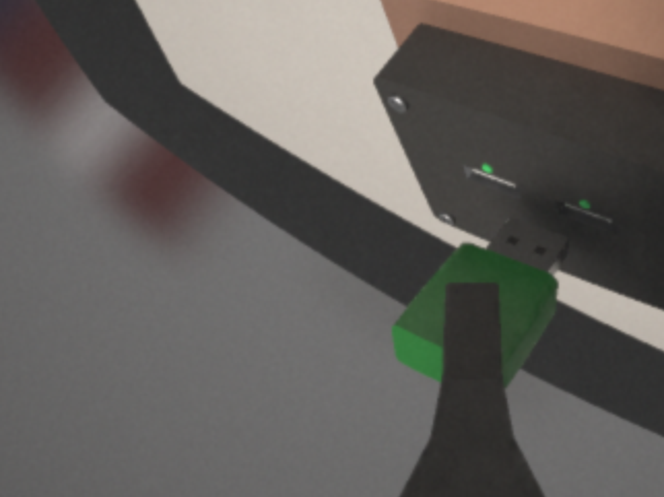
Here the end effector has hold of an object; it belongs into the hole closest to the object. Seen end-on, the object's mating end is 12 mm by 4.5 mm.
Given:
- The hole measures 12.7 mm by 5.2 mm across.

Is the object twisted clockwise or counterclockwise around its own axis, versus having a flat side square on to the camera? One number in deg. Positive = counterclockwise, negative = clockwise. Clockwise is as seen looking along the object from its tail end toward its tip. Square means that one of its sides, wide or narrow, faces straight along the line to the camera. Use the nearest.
21
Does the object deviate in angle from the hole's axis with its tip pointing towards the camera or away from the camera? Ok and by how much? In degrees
Away, 20°
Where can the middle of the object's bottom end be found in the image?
[539, 235]
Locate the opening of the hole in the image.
[586, 217]
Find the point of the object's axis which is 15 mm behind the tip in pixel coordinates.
[500, 288]
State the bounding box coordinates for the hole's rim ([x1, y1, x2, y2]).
[555, 199, 617, 235]
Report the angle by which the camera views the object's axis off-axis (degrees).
47°
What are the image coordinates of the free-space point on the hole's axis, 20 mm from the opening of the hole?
[538, 308]
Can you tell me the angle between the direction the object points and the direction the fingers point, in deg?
30°
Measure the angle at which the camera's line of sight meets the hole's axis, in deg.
64°
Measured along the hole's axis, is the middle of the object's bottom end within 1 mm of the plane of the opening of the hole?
No
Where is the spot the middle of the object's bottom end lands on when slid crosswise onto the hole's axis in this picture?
[569, 251]
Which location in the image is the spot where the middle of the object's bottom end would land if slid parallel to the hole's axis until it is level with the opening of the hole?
[557, 202]
